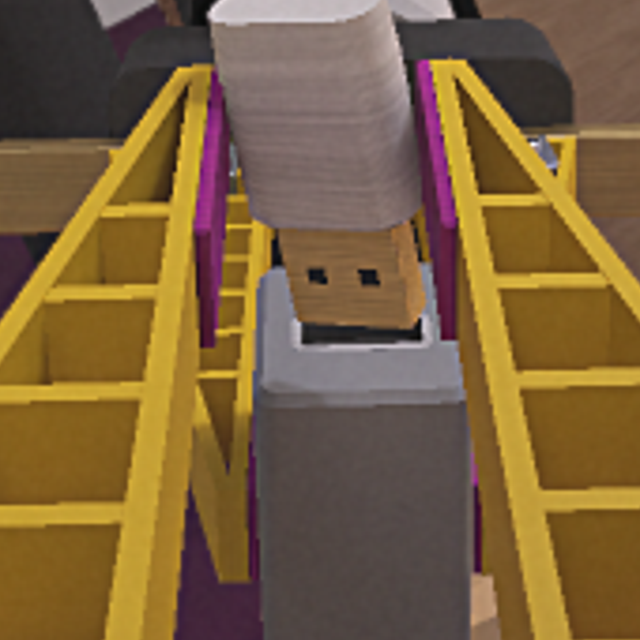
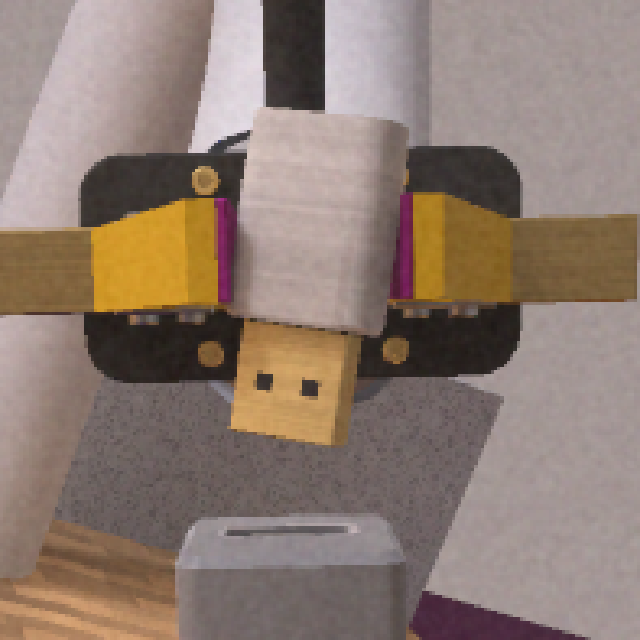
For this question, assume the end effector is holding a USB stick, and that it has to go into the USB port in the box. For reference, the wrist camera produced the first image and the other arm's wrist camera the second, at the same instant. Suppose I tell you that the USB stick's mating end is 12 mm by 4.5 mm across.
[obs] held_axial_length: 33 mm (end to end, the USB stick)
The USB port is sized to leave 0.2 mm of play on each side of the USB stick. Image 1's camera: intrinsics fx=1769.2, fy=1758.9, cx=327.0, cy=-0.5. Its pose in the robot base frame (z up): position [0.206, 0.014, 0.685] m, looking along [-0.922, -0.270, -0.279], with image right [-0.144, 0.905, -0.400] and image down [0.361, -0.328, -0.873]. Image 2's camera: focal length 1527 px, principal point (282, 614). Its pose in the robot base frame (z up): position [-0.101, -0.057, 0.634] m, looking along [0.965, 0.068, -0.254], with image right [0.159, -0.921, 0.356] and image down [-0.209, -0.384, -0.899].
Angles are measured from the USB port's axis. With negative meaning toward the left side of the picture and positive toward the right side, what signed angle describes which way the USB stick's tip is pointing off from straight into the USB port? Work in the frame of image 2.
-9°
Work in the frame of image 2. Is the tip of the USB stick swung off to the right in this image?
No.
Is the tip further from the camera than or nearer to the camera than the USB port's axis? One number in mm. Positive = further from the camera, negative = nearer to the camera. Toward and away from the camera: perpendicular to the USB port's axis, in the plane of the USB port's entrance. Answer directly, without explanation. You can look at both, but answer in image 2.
10.3
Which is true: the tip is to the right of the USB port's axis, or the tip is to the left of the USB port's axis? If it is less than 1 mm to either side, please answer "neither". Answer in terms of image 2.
neither
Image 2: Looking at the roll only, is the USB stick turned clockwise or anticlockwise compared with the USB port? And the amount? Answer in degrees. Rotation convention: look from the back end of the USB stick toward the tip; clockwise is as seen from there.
Clockwise, 22 degrees
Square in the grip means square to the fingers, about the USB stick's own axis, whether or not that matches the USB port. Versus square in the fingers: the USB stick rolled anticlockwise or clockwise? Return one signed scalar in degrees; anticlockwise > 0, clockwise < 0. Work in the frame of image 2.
-22
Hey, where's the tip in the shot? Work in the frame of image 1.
(361, 313)
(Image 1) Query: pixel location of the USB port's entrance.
(361, 331)
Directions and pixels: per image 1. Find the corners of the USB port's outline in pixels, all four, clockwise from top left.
(300, 320), (420, 317), (423, 343), (300, 346)
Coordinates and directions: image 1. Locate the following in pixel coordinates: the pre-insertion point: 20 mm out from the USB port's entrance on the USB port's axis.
(358, 157)
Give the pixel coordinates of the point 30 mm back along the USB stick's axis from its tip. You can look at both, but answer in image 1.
(302, 33)
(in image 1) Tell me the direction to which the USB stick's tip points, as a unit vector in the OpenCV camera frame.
[0.18, 0.91, 0.38]
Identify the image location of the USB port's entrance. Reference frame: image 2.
(287, 531)
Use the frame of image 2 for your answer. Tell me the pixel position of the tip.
(287, 438)
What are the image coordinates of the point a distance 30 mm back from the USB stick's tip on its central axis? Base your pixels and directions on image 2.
(327, 150)
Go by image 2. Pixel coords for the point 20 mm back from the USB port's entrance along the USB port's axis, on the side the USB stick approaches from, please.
(283, 331)
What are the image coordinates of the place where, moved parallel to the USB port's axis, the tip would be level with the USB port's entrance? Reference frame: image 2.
(289, 516)
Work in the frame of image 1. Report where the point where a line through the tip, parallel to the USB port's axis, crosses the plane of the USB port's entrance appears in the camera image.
(363, 387)
